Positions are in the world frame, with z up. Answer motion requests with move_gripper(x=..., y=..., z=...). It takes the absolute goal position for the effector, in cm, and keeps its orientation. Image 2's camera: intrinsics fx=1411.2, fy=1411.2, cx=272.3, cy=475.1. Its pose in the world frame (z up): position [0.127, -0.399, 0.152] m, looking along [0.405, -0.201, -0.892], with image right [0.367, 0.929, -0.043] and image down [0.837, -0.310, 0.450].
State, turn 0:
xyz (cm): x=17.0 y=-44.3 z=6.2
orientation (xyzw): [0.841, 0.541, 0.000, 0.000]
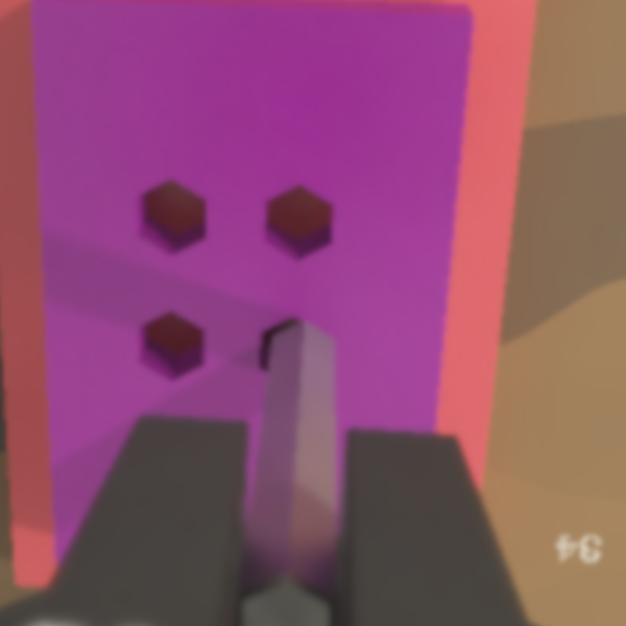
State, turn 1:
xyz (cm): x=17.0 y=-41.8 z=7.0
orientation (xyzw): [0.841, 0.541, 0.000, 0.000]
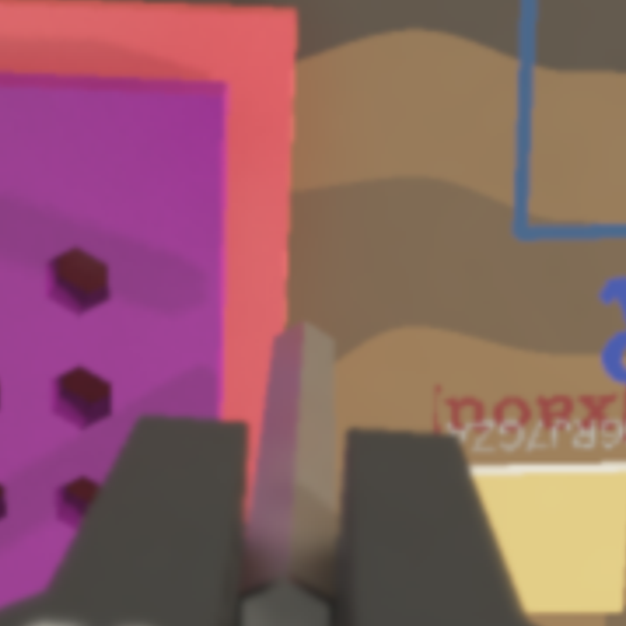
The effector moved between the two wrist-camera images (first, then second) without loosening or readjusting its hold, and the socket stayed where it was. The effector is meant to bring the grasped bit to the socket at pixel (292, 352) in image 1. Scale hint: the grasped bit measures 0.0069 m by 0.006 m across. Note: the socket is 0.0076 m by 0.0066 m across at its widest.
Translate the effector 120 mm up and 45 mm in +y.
move_gripper(x=17.0, y=-37.3, z=19.0)
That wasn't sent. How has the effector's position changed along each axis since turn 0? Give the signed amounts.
x=0.0 y=2.5 z=0.8
